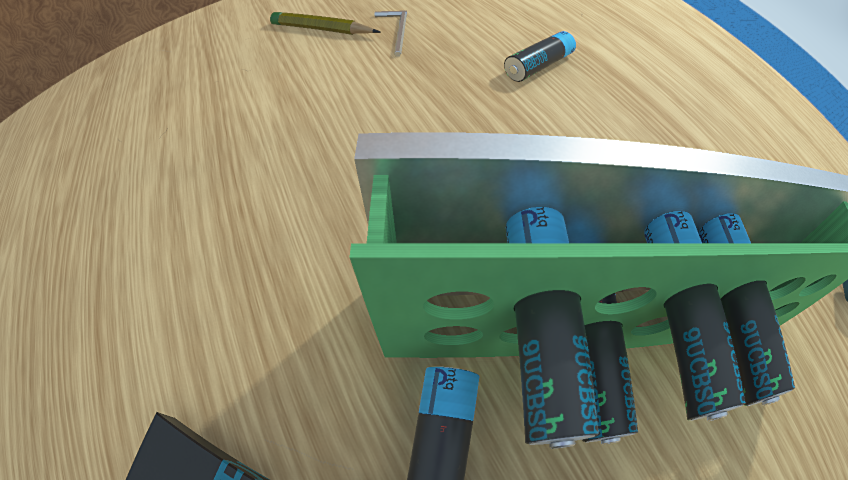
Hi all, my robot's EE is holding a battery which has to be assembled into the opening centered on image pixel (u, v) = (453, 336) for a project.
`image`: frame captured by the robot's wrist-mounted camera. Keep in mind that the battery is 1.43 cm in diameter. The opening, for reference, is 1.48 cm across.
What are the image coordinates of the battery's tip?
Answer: (452, 371)
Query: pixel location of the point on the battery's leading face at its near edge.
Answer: (452, 367)
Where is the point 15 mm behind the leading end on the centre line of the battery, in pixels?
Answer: (444, 427)
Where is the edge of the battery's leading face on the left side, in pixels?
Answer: (426, 367)
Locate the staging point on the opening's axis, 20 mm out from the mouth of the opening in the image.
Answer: (455, 415)
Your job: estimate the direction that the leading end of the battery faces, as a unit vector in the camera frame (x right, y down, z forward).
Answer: [0.16, -0.88, 0.45]
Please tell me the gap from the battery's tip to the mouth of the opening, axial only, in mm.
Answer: 7.2
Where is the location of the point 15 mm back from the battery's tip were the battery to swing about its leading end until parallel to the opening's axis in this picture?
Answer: (453, 427)
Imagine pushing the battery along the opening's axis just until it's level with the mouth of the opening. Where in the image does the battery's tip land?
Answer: (452, 346)
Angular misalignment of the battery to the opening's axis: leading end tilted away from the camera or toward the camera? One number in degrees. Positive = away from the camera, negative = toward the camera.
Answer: -5
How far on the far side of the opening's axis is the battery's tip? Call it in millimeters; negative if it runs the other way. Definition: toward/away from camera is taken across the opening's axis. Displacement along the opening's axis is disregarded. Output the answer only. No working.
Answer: 8.3
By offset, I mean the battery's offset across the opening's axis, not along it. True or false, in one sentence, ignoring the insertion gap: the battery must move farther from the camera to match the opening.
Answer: False, it must not move farther from the camera.
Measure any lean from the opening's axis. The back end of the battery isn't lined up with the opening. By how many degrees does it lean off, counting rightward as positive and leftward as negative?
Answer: -9°
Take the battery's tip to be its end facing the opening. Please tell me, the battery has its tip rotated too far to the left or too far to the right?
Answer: Too far to the right.
